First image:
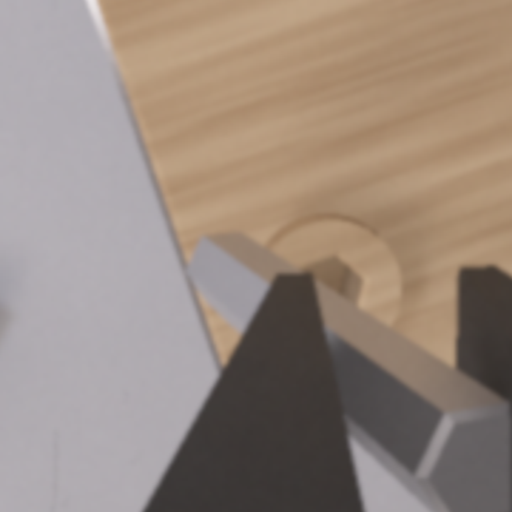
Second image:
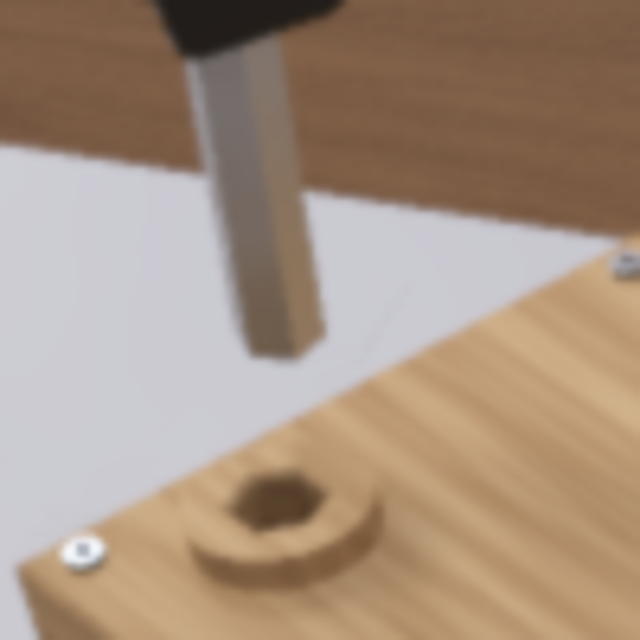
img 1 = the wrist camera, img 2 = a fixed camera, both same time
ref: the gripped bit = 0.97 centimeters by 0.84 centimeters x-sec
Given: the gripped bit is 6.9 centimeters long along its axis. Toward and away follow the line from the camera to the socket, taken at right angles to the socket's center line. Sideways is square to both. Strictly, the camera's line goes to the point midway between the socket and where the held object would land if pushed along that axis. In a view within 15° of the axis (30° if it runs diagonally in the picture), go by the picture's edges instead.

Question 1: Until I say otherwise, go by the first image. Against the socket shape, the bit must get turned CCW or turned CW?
CCW

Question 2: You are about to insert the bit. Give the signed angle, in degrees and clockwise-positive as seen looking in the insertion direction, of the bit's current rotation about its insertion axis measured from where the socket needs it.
+15.5°

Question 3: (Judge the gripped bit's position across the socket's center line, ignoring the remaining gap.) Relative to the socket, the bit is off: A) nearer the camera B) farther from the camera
A

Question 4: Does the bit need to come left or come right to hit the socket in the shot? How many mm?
Right, 11 mm

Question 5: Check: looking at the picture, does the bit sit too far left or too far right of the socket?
Too far left

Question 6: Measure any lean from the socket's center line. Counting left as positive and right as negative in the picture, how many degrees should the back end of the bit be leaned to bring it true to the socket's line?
10.0°

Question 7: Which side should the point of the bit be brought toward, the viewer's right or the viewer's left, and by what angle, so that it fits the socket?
The viewer's right, 10.0°

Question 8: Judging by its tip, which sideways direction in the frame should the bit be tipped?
Right
